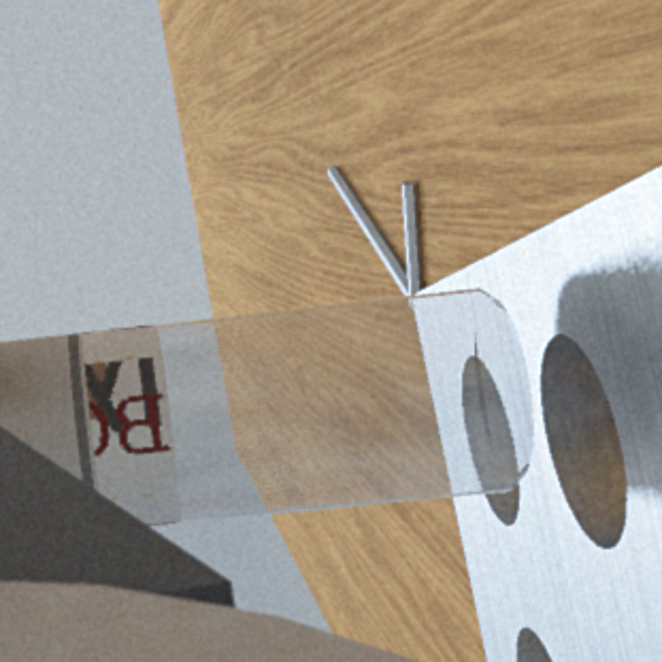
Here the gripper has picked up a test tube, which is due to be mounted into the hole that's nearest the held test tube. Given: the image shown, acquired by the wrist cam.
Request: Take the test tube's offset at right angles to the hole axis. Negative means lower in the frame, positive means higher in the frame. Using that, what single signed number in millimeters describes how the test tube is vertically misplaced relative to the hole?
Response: +5.2 mm
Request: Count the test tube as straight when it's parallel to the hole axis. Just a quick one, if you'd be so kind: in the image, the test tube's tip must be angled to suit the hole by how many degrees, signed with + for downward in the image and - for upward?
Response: -3.3°
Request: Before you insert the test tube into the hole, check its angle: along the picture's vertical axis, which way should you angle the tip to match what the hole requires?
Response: Up
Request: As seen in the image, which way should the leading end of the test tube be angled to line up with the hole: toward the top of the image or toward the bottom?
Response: top
